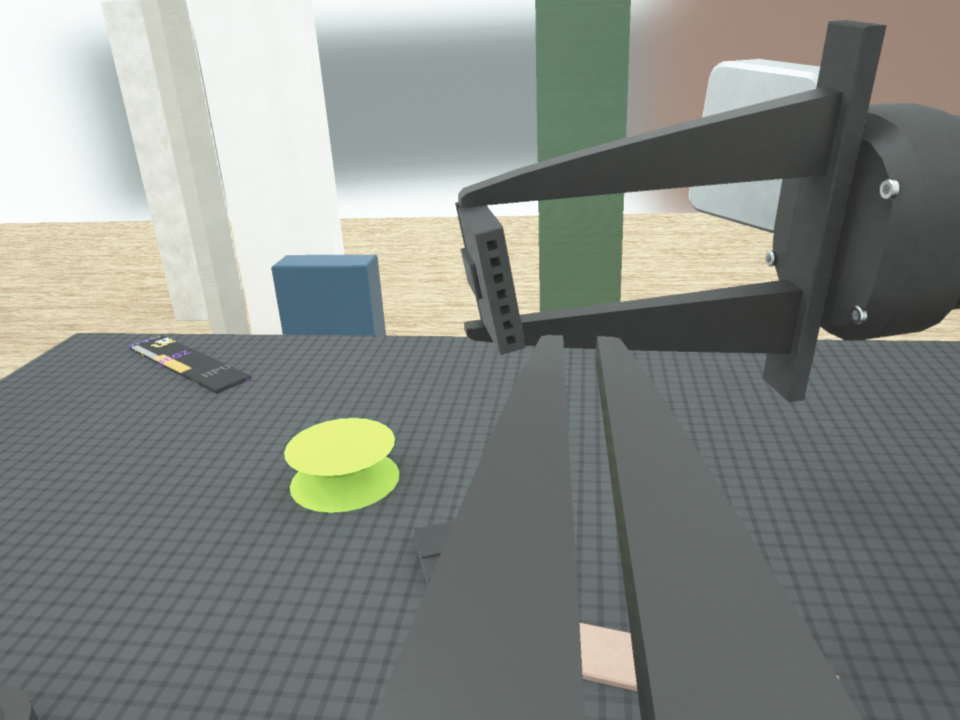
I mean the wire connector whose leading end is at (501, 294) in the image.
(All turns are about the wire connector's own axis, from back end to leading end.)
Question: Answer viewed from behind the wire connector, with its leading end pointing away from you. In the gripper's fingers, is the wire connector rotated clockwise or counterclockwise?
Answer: clockwise

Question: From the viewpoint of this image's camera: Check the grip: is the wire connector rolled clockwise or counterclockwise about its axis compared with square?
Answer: counterclockwise
